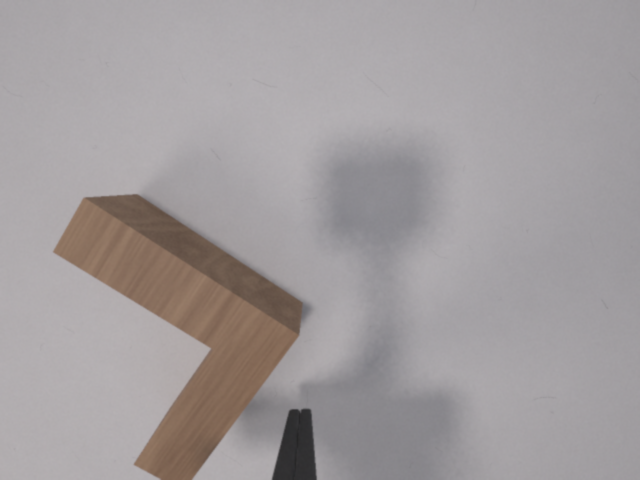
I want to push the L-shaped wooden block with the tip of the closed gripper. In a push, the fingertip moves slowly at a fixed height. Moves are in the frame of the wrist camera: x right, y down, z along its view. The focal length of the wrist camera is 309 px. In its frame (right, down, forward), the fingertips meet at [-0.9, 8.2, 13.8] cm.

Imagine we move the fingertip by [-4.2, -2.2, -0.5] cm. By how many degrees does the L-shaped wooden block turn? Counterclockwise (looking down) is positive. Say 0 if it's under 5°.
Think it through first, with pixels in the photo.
The push goes from [300, 421] to [203, 377].
In the photo, it goes mostly left.
The center of mass is at [202, 330]. Projected to the push's height, it's at [199, 334].
The push's line passes below the center of mass.
Pushing left, below the center of mass, turns it clockwise.
Answer: -15
